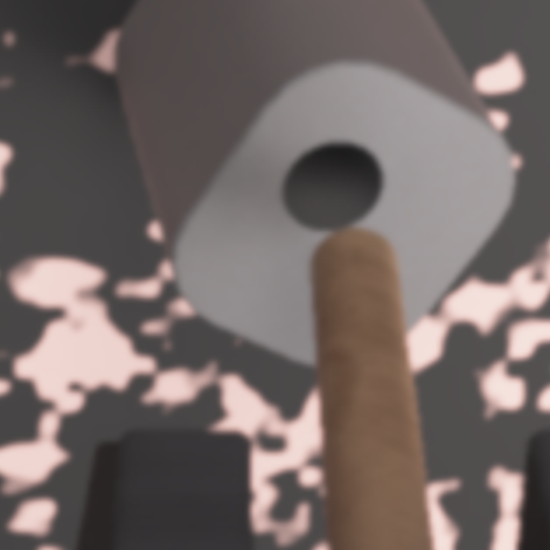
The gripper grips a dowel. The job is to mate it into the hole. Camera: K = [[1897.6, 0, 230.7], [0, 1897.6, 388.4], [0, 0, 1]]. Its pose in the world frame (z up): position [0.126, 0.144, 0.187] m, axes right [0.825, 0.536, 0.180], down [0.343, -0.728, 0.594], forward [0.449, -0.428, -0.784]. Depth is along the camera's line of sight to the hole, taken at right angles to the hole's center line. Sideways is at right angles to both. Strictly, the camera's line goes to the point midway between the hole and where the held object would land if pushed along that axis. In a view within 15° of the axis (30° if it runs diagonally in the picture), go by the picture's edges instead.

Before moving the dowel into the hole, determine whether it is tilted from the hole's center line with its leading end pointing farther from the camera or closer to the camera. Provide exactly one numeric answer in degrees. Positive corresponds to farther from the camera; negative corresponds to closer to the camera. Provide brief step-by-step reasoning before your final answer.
Leading end at (353,265)
30 mm back along its center line: (374,480)
If it were straight, that would be at (444,478)
The difference has a component of 21.2 px closer to the camera
At about 9.68 px/mm, that's 21.2 / 9.68 = 2.2 mm
Its rear end leans asin(2.2 / 30) = 4° that way, so its leading end points farther from the camera
=> 4

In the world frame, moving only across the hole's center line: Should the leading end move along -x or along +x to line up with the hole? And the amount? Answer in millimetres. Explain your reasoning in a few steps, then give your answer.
Move right ≈ 1.1 mm, along [0.58, 0.81, 0.00]
Move farther from the camera ≈ -2.6 mm, along [0.81, -0.58, 0.00]
x: 1.1 × 0.58 + -2.6 × 0.81 = -1.5 mm
=> 1.5 mm -x

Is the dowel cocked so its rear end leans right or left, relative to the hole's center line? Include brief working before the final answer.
Leading end at (353,265)
30 mm back along its center line: (374,480)
If it were straight, that would be at (444,478)
The difference has a component of 65.1 px left
At about 13.14 px/mm, that's 65.1 / 13.14 = 5.0 mm
Its rear end leans asin(5.0 / 30) = 10° that way, so its leading end points right
=> left

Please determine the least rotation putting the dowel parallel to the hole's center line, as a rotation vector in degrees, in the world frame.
[-5, 9, 0]

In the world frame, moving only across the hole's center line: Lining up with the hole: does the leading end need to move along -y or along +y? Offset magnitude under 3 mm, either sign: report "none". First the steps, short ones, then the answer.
Move right ≈ 1.1 mm, along [0.58, 0.81, 0.00]
Move farther from the camera ≈ -2.6 mm, along [0.81, -0.58, 0.00]
y: 1.1 × 0.81 + -2.6 × -0.58 = 2.4 mm
=> none

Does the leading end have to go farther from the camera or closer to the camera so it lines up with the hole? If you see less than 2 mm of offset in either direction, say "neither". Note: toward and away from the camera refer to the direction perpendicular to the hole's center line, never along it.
closer

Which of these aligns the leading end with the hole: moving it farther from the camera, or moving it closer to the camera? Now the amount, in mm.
2.6 mm closer

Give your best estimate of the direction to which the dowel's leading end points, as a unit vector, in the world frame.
[0.16, 0.09, -0.98]

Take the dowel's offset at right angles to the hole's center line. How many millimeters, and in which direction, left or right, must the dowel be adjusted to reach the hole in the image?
1.1 mm, right
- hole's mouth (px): (333,187)
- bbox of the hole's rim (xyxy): [282, 141, 383, 231]
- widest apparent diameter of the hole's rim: 105 px
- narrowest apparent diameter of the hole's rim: 86 px
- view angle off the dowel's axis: 33°
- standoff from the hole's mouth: 8.8 mm
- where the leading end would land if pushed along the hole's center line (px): (331,213)
